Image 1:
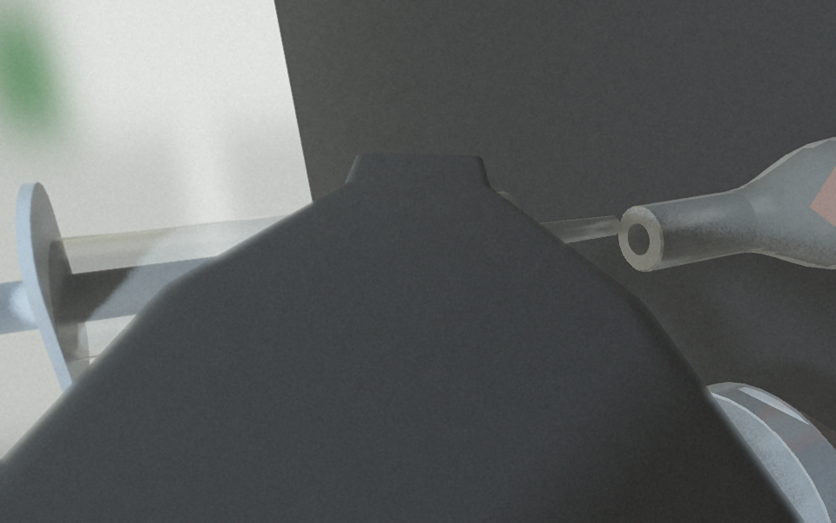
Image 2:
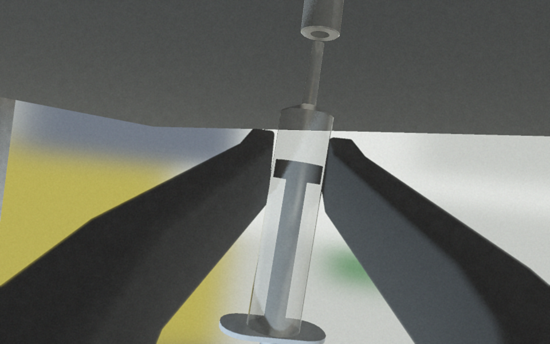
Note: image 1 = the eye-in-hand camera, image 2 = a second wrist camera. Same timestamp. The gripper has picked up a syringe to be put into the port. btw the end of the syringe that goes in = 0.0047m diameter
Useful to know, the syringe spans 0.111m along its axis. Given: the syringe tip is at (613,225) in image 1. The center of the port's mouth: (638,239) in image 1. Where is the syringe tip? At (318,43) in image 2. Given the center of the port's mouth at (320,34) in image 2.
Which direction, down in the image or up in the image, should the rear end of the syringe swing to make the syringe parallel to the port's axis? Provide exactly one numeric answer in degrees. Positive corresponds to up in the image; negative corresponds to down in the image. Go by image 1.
-1

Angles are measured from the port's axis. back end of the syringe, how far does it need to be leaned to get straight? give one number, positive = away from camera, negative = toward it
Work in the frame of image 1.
+2°

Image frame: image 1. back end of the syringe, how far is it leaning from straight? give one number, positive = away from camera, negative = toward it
-2°

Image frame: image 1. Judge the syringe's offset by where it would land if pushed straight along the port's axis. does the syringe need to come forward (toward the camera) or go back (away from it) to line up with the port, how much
forward, 5.8 mm

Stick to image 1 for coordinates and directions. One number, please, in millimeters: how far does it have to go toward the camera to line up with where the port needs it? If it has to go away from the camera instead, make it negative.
+5.8 mm

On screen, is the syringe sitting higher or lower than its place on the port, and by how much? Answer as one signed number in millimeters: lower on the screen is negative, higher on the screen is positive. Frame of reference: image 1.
+3.4 mm

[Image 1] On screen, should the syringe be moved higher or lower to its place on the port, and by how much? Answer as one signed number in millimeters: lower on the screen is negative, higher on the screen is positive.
-3.4 mm

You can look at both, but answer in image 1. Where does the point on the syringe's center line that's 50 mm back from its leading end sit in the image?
(367,258)

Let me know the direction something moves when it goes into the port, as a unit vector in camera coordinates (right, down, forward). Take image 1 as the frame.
[0.94, -0.16, 0.31]

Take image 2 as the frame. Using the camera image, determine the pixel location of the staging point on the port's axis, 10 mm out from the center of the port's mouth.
(316,65)

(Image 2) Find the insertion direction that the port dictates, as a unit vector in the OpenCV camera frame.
[0.12, -0.99, 0.01]

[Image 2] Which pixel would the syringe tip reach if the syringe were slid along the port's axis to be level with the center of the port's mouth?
(318,41)

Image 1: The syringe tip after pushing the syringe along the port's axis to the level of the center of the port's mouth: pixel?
(615,224)

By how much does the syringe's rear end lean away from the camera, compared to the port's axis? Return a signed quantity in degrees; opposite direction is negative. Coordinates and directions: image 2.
-1
